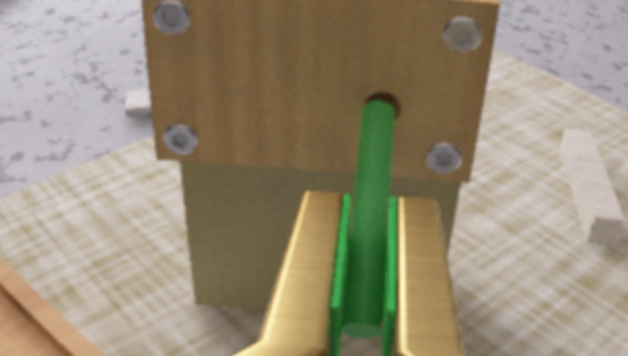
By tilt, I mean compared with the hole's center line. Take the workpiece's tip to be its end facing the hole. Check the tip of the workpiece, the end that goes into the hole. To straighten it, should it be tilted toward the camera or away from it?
Away from it
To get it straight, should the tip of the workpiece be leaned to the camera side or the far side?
Lean it 21° to the far side.
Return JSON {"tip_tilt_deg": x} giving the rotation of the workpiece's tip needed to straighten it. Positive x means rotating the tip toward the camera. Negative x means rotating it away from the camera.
{"tip_tilt_deg": -21}
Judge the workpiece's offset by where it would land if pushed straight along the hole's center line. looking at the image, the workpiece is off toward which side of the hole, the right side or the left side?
the left side
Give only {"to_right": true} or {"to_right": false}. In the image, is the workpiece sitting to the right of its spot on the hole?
{"to_right": false}
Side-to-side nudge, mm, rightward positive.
0.7 mm
